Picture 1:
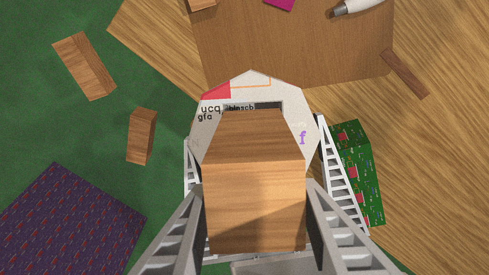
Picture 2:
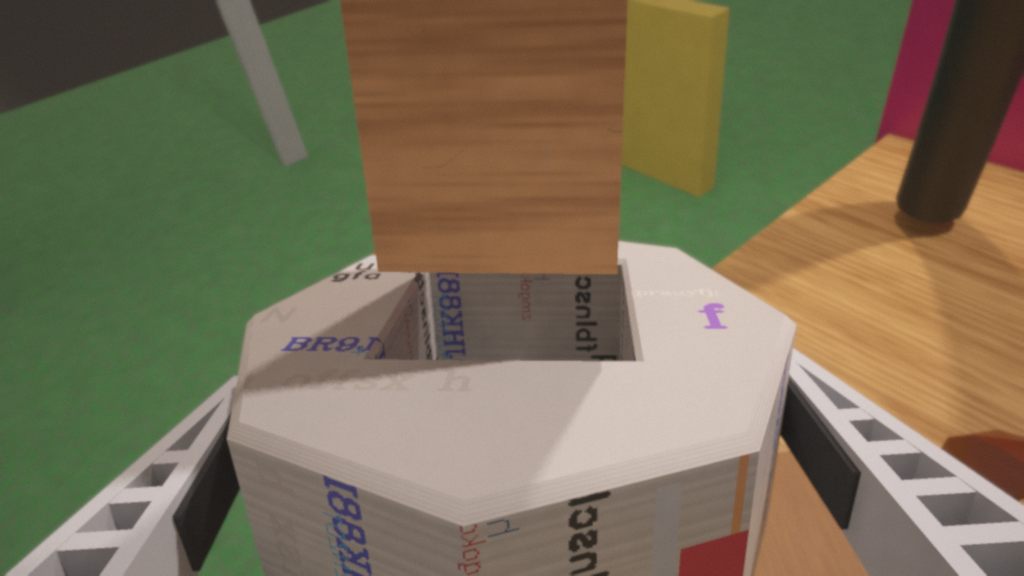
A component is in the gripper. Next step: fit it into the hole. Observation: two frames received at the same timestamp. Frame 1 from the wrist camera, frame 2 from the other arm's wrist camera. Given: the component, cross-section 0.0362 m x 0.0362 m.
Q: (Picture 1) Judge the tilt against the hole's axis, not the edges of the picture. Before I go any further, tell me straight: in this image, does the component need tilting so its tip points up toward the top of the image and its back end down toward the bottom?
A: No

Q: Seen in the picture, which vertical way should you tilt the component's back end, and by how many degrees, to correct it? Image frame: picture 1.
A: Up, 2.0°

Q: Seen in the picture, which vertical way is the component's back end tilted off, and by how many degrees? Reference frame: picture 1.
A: Down, 2.0°
